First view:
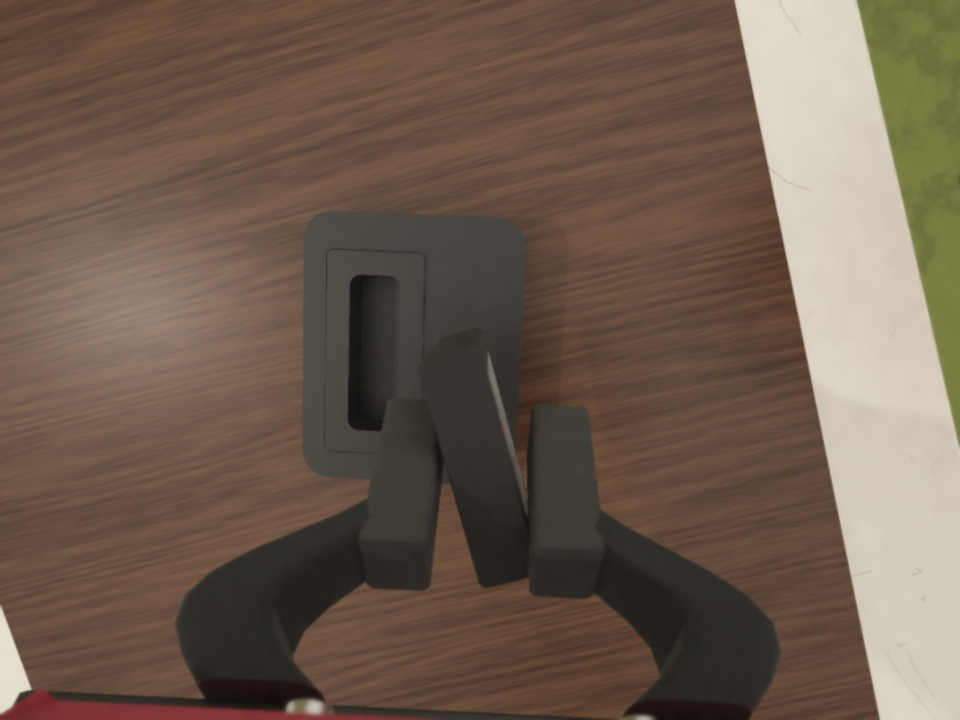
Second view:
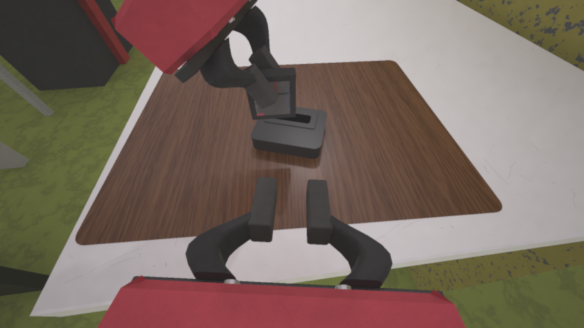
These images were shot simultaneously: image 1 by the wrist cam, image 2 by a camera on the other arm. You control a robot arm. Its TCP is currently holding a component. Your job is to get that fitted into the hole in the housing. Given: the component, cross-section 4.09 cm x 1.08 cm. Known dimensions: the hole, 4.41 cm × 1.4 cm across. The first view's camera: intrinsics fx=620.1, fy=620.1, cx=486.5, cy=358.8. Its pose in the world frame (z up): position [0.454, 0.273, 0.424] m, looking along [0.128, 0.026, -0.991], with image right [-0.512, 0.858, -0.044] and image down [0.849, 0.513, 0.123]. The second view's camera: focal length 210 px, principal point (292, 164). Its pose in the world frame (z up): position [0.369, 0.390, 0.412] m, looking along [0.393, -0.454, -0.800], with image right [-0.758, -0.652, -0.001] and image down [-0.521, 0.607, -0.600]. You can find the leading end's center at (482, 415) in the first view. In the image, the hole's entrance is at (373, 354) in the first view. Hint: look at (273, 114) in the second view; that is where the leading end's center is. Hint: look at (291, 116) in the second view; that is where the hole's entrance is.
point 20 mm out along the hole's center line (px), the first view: (355, 363)
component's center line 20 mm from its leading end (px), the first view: (481, 436)
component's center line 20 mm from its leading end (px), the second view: (272, 97)
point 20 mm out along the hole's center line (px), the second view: (291, 102)
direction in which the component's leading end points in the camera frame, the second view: [0.01, 0.57, 0.82]
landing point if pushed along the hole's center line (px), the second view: (275, 135)
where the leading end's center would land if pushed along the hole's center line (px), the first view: (487, 394)
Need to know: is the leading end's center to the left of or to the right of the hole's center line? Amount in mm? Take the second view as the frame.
18 mm left
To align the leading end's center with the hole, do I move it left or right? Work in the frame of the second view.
right
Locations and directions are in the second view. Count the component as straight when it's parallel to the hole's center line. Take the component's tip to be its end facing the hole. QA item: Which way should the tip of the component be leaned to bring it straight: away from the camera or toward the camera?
The tip should be leaned 2.3° toward the camera.
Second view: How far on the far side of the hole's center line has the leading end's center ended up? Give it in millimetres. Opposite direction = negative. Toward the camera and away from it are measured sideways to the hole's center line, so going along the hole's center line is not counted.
-29
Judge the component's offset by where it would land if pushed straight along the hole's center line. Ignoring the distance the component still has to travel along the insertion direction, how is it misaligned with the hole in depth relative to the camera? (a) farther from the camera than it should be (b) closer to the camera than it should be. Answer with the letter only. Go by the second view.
b
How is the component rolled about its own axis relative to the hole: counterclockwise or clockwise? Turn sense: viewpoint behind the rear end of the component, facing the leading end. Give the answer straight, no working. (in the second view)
counterclockwise
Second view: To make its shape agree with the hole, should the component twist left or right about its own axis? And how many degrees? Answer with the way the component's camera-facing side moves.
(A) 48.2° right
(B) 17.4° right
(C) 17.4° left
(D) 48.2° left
C
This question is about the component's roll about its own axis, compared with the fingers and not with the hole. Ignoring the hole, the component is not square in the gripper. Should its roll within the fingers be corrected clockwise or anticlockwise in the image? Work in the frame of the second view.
Clockwise
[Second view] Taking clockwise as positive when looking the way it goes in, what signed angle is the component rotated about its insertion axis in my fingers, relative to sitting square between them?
-17.5°
